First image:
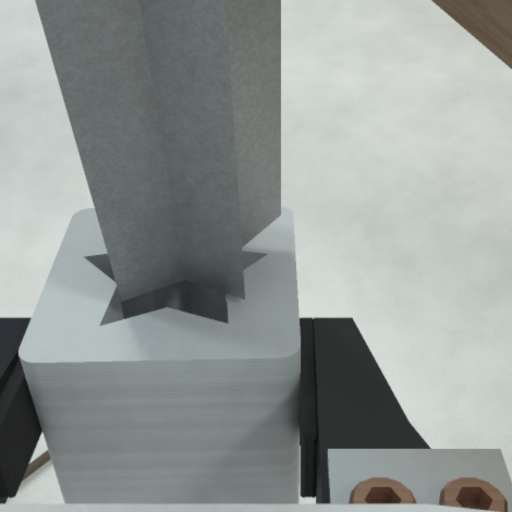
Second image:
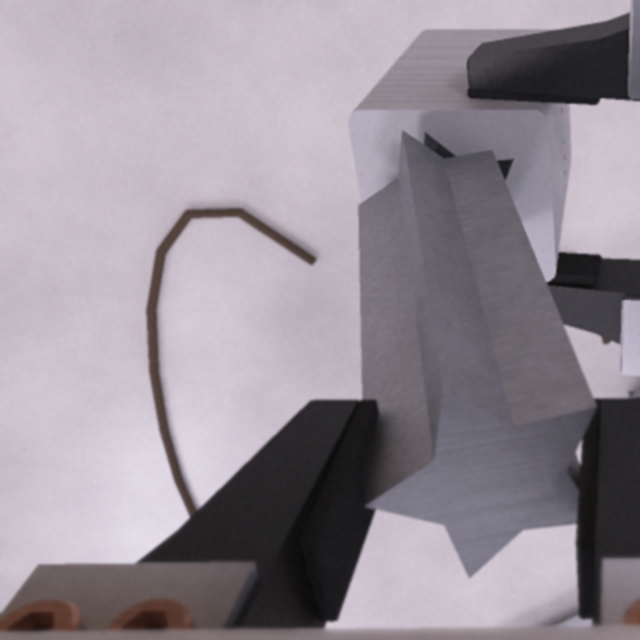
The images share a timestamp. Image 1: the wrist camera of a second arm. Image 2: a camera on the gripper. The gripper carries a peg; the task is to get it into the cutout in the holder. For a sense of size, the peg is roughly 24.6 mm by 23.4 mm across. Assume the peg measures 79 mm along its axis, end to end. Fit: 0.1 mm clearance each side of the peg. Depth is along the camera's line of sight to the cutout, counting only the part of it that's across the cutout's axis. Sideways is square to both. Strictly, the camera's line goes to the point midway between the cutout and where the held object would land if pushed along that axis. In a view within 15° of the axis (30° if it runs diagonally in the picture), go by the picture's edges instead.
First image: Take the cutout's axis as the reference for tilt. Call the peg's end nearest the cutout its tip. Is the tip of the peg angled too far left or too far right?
Too far right
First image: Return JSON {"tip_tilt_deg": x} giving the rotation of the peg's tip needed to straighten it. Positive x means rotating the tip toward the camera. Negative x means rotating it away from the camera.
{"tip_tilt_deg": 14}
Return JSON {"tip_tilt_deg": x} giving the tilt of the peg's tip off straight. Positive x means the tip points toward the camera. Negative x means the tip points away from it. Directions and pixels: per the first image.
{"tip_tilt_deg": -14}
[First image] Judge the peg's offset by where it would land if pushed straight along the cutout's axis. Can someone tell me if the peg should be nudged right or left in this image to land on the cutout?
It should be nudged left.
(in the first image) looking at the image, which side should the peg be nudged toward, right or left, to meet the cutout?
left
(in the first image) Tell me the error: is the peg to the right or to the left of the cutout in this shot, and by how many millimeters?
To the right, 2.5 millimeters
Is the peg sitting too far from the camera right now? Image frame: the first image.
Yes
